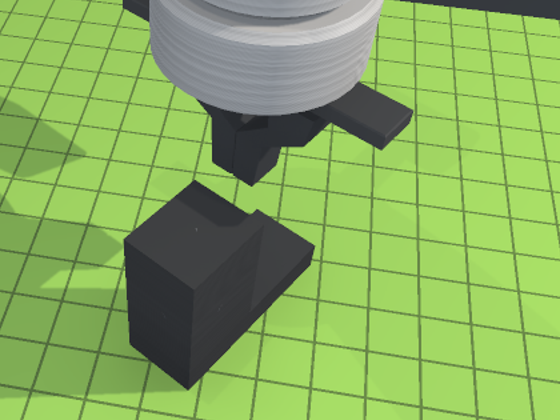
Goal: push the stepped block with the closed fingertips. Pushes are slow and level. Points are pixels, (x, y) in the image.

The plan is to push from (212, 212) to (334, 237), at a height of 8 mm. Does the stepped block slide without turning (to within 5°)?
No
